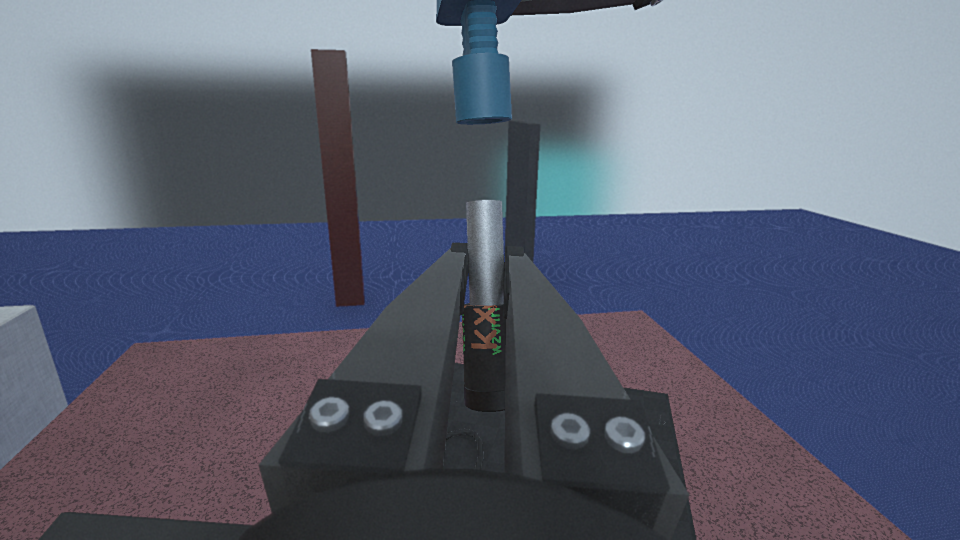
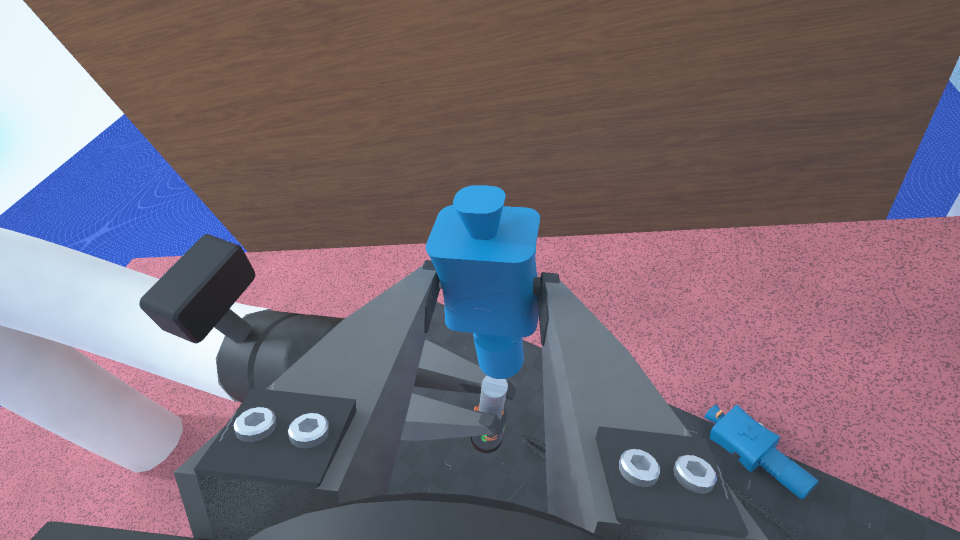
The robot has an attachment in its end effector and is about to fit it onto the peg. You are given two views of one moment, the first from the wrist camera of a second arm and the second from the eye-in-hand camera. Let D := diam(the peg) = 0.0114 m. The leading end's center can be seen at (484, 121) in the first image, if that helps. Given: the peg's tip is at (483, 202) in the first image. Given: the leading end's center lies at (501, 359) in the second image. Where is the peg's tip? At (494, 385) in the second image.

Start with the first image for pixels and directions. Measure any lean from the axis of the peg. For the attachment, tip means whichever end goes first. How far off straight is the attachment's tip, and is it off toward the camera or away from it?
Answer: 10°, away from the camera

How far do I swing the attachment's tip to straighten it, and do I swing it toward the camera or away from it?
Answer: 10°, toward the camera

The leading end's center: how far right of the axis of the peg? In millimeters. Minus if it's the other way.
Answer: 1

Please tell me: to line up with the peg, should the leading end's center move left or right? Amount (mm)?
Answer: Left, 1 mm

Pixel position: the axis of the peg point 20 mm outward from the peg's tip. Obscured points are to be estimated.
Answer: (481, 139)

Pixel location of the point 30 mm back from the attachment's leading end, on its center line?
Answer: (478, 19)

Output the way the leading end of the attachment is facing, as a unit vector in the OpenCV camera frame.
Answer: [0.06, 0.98, 0.19]

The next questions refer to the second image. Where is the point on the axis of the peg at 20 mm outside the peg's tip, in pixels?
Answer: (498, 363)

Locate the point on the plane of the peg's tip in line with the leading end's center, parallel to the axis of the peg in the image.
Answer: (496, 388)

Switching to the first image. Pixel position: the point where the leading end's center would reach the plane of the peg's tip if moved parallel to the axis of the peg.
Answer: (486, 202)
